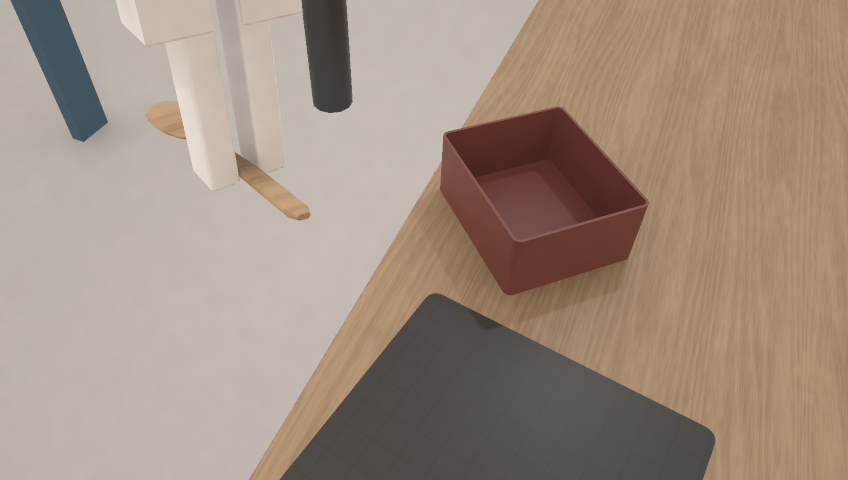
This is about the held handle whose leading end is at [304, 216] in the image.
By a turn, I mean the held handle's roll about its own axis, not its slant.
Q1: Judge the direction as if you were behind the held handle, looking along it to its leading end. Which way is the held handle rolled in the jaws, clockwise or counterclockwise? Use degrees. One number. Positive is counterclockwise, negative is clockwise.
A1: 10
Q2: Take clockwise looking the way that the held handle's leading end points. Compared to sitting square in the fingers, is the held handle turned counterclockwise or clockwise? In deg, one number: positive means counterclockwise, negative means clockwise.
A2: 10
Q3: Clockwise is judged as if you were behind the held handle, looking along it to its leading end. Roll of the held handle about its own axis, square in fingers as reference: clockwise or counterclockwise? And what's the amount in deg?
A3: counterclockwise, 10°
